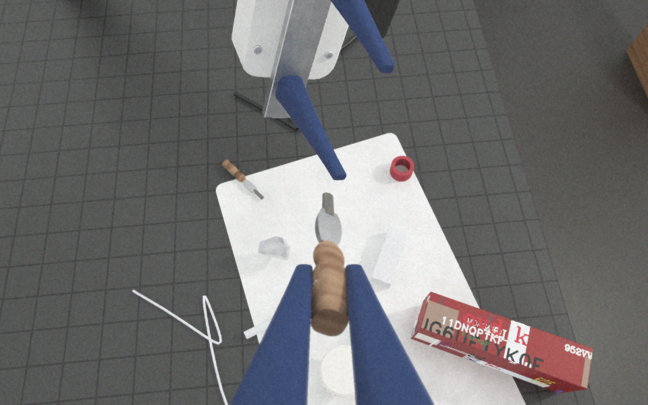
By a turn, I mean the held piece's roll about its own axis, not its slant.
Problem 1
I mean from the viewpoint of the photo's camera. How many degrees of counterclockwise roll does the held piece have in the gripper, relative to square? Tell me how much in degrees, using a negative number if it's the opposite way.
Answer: -25

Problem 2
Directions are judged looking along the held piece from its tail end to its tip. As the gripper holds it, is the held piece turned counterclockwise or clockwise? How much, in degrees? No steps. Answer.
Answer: clockwise, 25°
